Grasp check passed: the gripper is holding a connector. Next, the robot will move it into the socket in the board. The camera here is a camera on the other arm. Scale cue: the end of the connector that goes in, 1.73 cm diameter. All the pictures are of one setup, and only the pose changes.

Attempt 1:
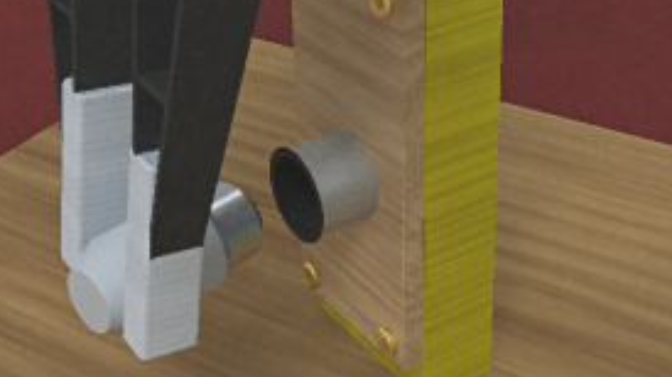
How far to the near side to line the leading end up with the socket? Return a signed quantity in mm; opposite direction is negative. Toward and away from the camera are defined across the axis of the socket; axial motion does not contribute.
0.1
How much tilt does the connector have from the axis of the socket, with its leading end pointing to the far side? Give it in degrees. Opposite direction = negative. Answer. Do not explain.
9.9
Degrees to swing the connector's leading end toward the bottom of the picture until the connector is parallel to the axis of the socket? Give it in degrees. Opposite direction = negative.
7.6

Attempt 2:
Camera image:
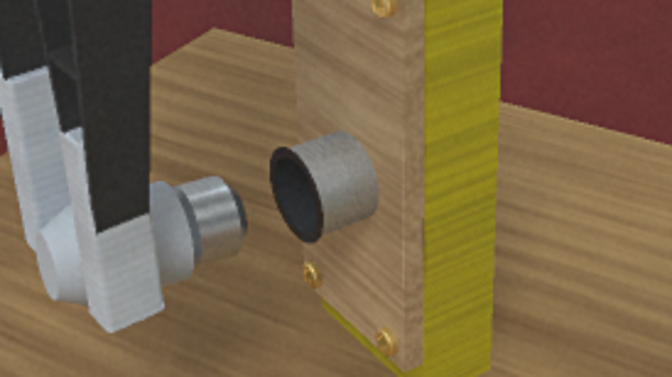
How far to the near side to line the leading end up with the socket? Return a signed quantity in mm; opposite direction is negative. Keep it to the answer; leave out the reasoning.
-4.7
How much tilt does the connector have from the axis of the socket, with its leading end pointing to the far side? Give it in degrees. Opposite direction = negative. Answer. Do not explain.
-1.3
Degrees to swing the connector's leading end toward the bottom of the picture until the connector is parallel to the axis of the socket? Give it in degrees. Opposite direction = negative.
-4.0

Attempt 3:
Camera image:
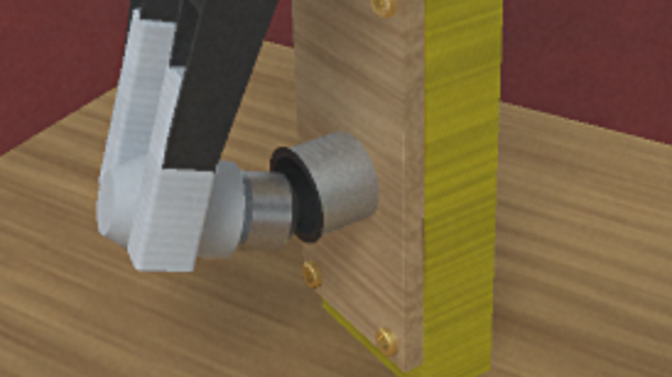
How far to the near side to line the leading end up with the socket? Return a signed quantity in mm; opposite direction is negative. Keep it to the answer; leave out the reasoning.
2.0
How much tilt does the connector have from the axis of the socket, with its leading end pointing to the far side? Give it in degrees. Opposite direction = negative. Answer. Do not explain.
-0.2
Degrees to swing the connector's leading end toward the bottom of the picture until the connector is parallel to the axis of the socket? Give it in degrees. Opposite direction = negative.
-21.8

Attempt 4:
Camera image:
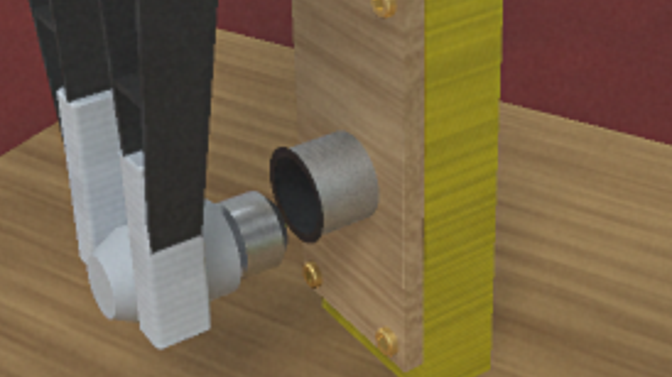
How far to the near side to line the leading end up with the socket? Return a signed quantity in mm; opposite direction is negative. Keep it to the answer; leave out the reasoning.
2.9
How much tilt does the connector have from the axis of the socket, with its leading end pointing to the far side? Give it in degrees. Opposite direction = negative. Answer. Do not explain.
0.7
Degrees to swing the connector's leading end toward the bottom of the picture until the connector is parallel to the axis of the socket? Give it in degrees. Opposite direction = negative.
-1.0

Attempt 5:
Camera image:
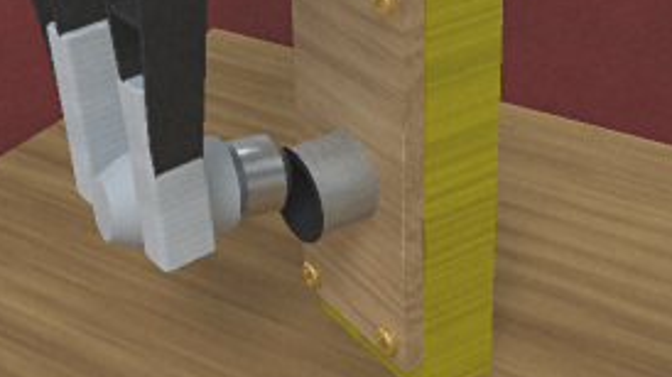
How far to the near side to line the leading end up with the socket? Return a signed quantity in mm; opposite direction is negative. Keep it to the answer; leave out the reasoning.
1.2
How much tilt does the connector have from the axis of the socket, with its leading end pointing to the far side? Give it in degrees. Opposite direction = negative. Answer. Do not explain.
-2.2
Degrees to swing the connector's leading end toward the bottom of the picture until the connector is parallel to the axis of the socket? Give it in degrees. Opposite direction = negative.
-6.7

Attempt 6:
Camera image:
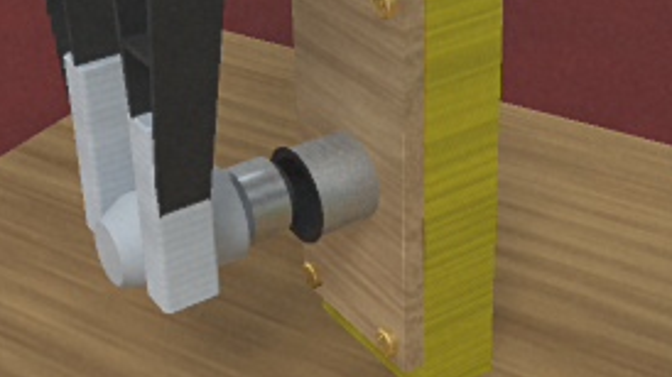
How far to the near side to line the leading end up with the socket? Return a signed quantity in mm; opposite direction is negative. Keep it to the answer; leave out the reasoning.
-1.2
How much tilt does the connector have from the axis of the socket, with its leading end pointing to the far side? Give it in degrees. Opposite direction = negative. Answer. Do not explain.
0.1
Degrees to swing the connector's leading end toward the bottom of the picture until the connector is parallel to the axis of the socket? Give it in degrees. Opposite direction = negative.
-0.1

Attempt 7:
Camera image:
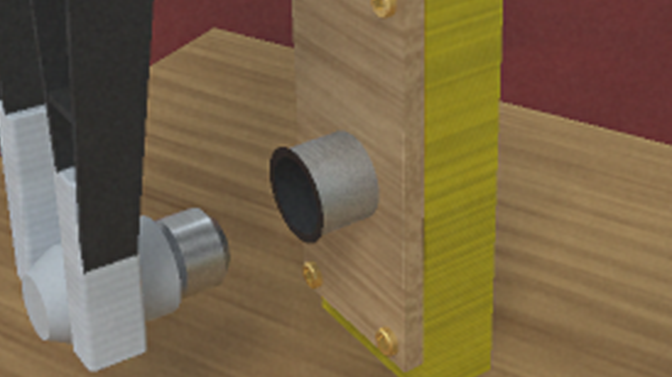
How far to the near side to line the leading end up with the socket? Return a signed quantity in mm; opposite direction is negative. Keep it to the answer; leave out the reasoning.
2.6
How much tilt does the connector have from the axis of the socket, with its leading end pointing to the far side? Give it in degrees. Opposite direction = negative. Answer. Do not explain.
2.0
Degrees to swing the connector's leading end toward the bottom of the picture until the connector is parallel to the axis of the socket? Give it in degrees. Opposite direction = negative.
-1.0

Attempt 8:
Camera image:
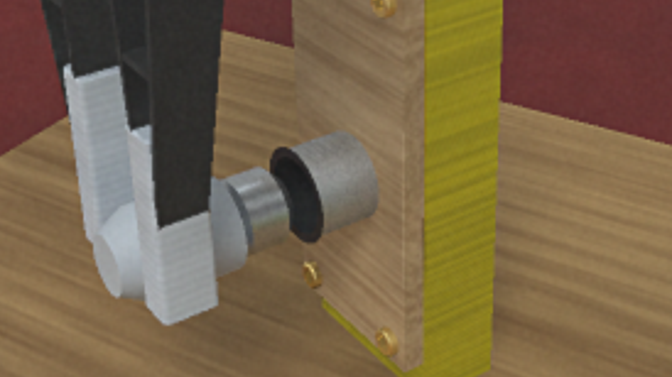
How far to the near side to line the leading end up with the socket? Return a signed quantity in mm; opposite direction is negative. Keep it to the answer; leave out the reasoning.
0.0
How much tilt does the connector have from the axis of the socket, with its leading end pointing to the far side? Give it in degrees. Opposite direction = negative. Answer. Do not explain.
0.0
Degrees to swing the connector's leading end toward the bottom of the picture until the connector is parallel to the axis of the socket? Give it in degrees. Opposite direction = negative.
0.0
